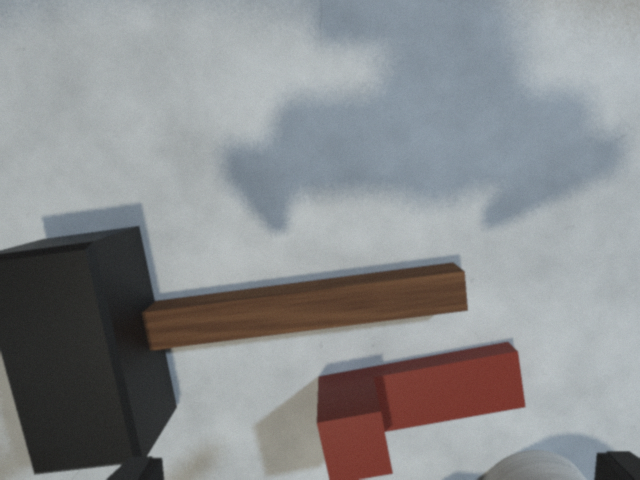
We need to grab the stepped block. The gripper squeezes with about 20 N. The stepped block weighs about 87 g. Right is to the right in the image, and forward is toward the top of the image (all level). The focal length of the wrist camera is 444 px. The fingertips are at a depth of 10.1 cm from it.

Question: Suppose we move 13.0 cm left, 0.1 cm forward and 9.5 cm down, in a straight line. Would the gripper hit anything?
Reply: No

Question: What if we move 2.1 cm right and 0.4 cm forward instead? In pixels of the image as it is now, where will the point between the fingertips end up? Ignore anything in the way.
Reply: [472, 460]

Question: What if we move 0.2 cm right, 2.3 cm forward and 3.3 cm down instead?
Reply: [375, 325]

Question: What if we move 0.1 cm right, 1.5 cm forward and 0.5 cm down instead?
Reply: [382, 401]

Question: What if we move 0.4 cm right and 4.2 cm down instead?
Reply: [375, 383]

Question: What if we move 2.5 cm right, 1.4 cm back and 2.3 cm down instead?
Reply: [454, 463]
